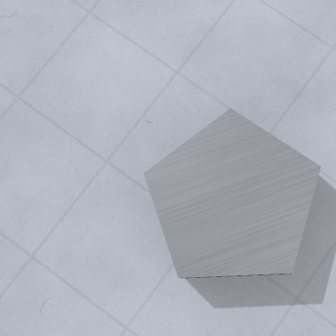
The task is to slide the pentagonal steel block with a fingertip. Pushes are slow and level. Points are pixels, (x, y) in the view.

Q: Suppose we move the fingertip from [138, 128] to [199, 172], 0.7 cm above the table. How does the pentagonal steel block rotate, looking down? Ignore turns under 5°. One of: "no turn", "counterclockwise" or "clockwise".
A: no turn
